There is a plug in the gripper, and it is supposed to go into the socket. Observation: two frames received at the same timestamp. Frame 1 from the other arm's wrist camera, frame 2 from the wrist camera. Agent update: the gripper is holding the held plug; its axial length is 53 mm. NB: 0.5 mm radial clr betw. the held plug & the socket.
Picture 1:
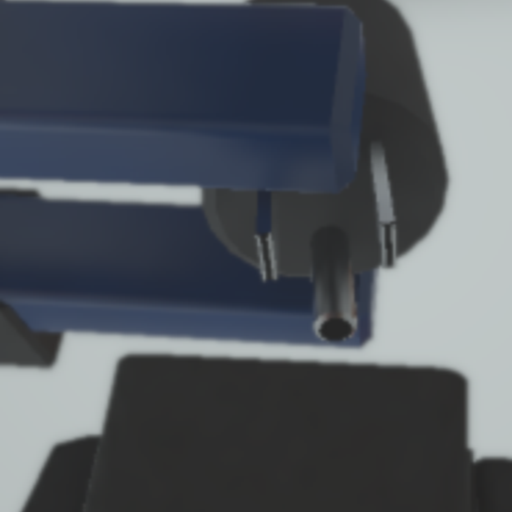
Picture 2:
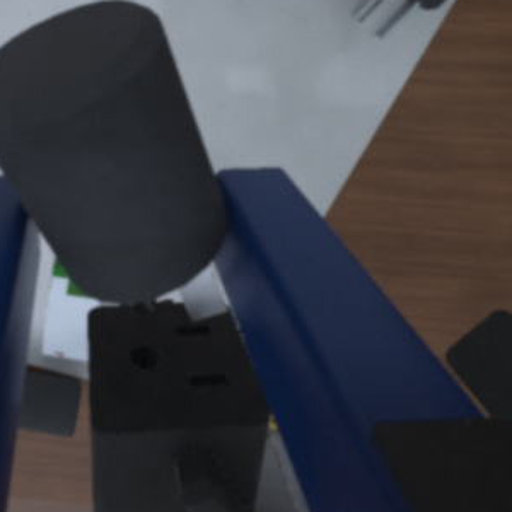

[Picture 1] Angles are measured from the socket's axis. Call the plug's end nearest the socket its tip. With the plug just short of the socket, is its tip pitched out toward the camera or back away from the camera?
Out toward the camera

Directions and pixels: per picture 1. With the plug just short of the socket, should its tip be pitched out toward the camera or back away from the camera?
Back away from the camera

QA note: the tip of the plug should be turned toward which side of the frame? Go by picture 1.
Left

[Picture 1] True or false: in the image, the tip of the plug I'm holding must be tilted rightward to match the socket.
False
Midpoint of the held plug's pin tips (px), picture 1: (331, 290)
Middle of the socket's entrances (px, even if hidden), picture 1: (310, 413)
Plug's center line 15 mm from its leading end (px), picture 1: (326, 206)
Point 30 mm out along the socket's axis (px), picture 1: (334, 161)
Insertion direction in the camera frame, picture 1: [-0.07, 0.84, -0.55]
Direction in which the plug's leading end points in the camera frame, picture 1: [0.06, 0.57, -0.82]
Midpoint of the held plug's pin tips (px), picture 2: (175, 294)
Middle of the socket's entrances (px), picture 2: (175, 353)
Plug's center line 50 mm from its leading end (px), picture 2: (63, 64)
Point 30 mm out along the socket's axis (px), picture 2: (182, 222)
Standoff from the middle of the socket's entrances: 13.6 mm
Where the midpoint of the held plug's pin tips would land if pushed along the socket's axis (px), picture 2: (172, 350)
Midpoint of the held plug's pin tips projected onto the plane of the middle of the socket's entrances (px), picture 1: (320, 415)
